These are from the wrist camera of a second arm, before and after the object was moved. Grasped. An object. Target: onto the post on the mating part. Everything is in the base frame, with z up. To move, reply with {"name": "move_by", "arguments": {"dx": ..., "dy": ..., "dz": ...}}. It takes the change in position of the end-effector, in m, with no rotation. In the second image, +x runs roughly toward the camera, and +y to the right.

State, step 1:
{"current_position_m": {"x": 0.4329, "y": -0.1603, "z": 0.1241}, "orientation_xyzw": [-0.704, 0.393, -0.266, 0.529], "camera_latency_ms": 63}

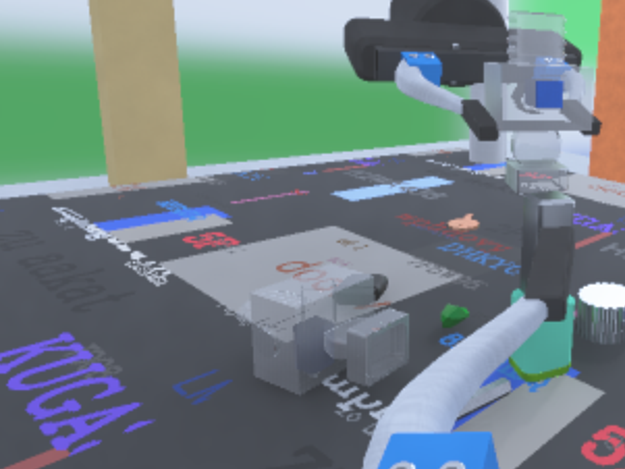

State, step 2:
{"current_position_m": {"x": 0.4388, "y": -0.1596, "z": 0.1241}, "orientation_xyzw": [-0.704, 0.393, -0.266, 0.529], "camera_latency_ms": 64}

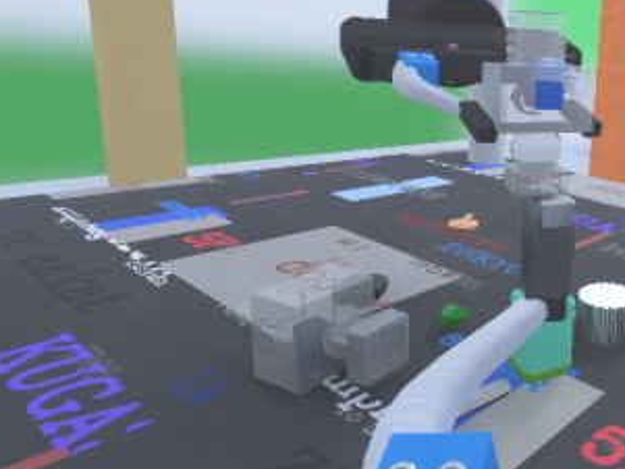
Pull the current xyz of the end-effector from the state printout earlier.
{"x": 0.4388, "y": -0.1596, "z": 0.1241}
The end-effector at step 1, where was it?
{"x": 0.4329, "y": -0.1603, "z": 0.1241}
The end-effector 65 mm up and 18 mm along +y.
{"name": "move_by", "arguments": {"dx": 0.0000, "dy": 0.0180, "dz": 0.0650}}
